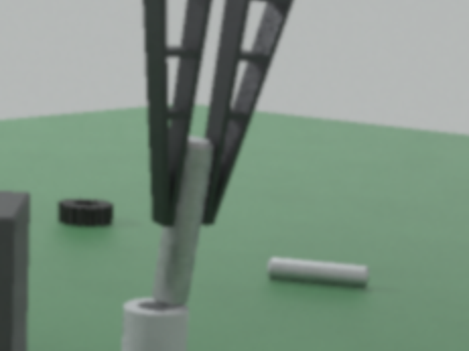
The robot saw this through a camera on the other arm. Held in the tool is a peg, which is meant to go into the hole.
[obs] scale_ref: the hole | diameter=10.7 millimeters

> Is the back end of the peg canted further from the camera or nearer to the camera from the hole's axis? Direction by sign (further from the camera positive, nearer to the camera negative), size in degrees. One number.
-4
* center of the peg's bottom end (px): (169, 302)
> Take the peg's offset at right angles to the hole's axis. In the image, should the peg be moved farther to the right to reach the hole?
No
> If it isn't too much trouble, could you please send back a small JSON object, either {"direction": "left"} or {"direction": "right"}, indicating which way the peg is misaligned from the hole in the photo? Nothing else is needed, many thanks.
{"direction": "right"}
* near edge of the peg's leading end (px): (169, 306)
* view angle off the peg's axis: 72°
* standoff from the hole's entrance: 0.6 mm
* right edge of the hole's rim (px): (176, 307)
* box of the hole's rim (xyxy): [136, 301, 176, 311]
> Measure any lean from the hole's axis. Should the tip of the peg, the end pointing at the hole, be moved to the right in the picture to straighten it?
Yes
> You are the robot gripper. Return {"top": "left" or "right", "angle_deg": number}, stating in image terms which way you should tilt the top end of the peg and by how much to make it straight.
{"top": "left", "angle_deg": 6}
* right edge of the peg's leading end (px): (182, 304)
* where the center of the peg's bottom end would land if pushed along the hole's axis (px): (169, 304)
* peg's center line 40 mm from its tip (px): (192, 159)
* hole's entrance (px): (156, 306)
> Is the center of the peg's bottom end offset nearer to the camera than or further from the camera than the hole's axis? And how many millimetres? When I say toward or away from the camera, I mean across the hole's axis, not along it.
Hard to tell from this view: somewhere between 2.0 mm nearer and 8.0 mm further. I'd look again from closer, or from another side.
